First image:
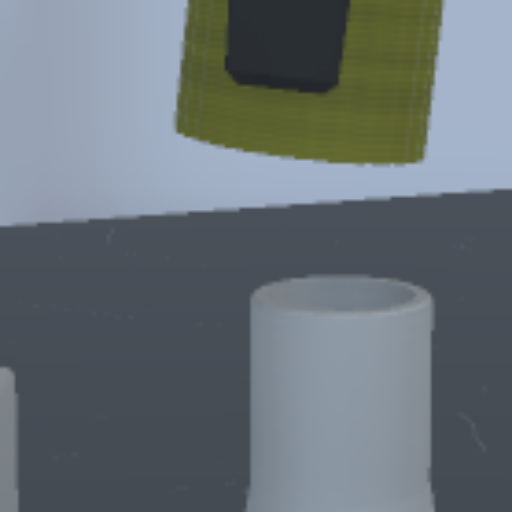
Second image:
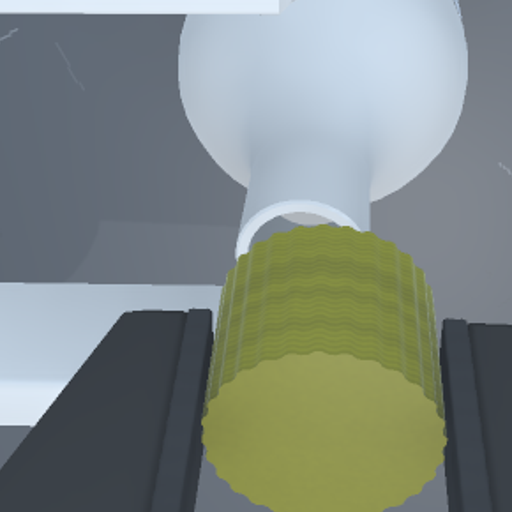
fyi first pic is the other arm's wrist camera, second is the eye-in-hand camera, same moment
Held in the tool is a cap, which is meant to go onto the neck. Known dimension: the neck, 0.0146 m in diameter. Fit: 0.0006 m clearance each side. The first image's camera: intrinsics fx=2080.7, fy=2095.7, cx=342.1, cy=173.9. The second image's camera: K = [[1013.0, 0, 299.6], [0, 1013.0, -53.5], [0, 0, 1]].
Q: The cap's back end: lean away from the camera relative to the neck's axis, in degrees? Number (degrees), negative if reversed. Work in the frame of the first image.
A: 1.1

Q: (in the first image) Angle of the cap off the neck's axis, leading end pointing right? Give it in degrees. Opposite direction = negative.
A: -6.3

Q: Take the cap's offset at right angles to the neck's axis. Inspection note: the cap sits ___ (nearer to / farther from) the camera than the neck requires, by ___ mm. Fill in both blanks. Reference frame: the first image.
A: Farther from, 3.2 mm

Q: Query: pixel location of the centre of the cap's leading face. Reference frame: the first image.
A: (299, 142)

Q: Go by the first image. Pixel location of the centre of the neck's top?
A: (341, 294)

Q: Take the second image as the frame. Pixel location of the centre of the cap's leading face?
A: (326, 307)

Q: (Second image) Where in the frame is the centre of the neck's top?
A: (302, 259)

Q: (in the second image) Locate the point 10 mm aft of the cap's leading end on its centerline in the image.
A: (324, 393)

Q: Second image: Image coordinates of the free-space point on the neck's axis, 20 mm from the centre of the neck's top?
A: (287, 398)

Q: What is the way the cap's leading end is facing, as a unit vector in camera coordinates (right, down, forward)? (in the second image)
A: [0.04, -0.44, 0.90]

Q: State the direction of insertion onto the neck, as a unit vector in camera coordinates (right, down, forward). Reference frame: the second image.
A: [0.07, -0.34, 0.94]

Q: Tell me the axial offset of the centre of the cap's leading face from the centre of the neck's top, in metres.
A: 0.0118 m

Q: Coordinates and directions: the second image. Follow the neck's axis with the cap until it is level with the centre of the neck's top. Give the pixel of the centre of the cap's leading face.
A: (331, 233)

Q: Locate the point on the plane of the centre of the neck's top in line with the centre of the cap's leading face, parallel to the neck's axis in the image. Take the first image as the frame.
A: (299, 285)
